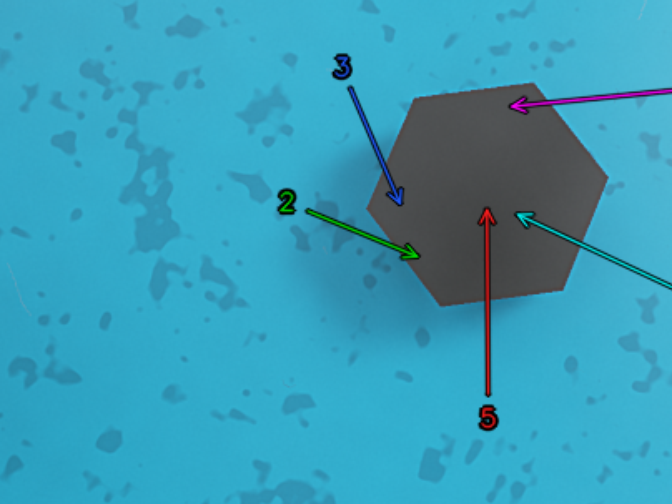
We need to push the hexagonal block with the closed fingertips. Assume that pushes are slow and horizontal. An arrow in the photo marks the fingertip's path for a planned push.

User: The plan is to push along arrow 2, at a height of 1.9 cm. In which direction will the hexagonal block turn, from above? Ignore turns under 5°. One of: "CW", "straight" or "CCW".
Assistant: CCW

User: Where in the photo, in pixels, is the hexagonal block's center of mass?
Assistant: (486, 198)

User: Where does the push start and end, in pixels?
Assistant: From (307, 210) to (417, 256)
